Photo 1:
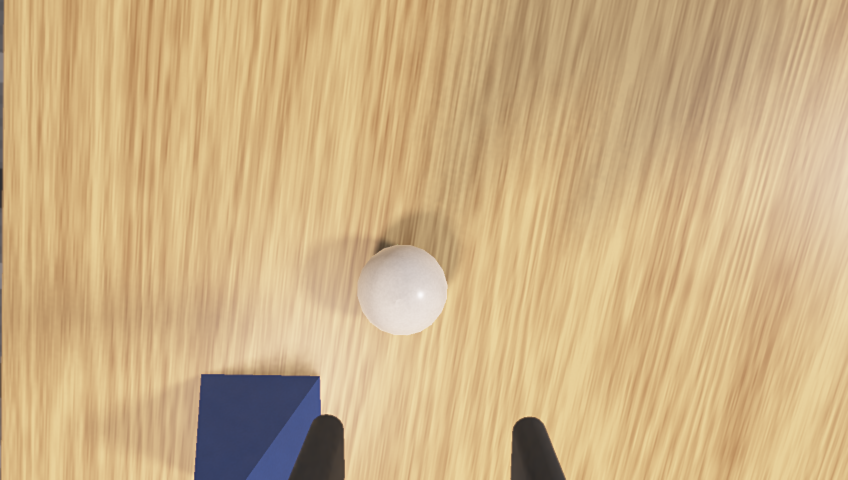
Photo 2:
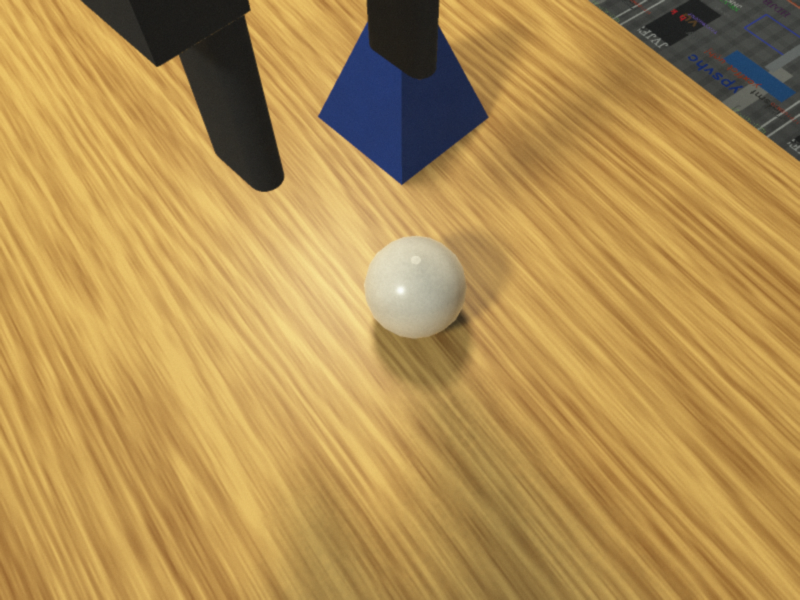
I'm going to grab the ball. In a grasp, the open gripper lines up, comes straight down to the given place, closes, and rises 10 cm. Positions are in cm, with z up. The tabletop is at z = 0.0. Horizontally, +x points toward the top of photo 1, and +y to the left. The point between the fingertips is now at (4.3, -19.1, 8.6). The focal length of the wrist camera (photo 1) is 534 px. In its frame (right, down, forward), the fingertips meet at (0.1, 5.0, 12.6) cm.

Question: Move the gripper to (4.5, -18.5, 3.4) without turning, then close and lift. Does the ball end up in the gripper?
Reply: No.

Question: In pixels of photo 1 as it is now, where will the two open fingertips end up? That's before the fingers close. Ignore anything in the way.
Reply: (352, 353) and (470, 355)
